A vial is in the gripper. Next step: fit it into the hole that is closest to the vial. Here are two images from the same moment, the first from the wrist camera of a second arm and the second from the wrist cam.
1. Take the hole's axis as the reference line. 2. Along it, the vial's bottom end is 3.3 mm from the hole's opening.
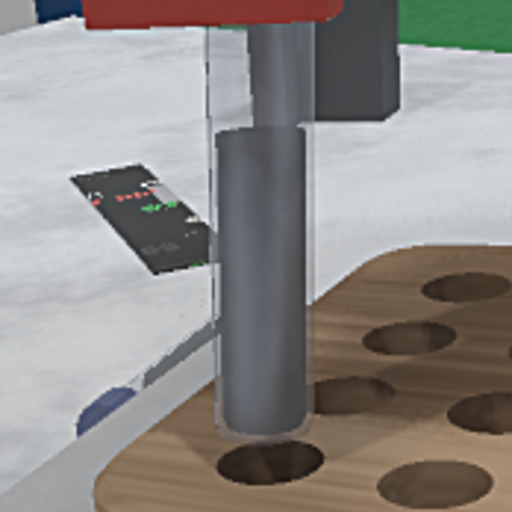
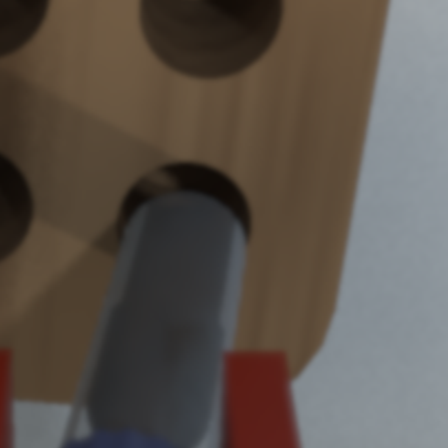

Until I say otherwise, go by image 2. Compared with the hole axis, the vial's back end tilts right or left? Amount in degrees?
6.4° left

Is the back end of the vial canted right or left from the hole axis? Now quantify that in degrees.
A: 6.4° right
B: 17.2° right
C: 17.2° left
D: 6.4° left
D

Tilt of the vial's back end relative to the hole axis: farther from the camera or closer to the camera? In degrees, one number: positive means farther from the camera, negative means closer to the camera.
-1.4
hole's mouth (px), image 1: [270, 461]
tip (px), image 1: [264, 431]
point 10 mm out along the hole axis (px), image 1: [263, 367]
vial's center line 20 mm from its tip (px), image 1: [261, 225]
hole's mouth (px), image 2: [183, 225]
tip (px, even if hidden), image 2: [184, 246]
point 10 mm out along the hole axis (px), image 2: [187, 276]
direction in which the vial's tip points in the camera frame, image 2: [0.17, -0.50, 0.85]
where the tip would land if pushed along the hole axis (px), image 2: [183, 229]
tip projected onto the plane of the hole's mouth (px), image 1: [266, 461]
